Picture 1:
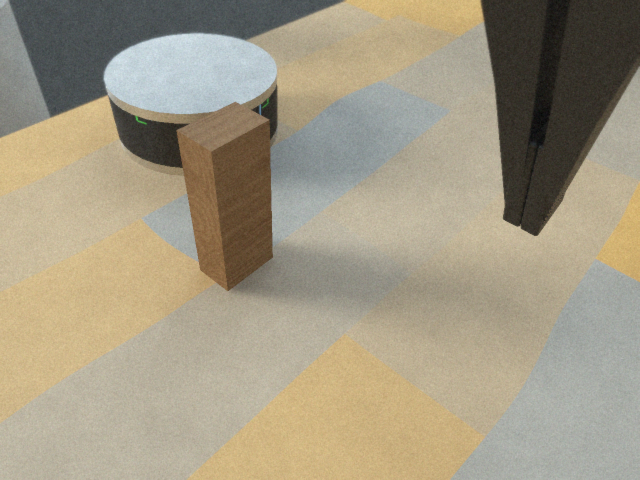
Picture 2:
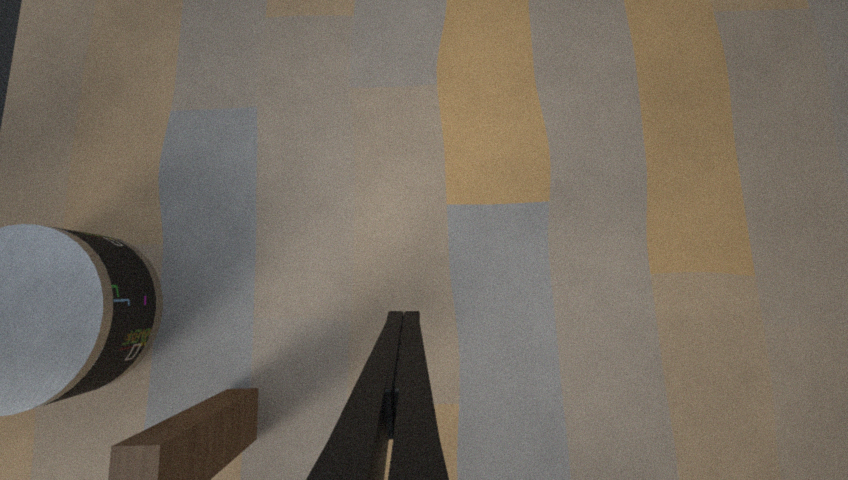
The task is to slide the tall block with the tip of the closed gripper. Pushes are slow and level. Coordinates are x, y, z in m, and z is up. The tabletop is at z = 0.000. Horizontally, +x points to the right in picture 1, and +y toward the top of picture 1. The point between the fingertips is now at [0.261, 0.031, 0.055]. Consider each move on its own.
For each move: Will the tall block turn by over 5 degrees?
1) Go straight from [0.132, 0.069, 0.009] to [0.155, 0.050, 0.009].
Yes.
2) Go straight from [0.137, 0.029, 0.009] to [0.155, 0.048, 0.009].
No.
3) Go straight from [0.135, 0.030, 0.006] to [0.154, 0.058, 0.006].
Yes.
